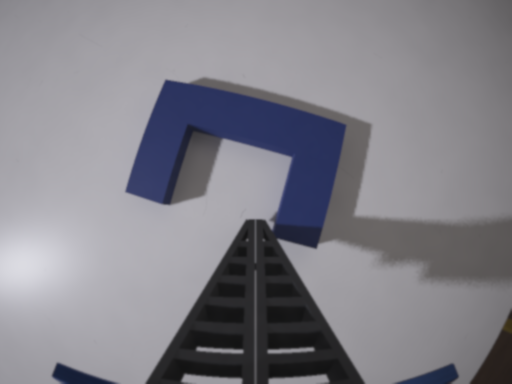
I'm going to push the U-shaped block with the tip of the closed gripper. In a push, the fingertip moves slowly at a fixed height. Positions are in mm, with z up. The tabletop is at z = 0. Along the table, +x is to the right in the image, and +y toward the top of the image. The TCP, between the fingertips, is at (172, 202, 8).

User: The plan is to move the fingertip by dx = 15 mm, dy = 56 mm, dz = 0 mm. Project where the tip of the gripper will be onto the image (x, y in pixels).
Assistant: (284, 112)

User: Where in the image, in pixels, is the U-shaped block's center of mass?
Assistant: (238, 146)

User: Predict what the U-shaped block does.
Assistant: It slides, and turns counterclockwise by about 20° (seen from above).
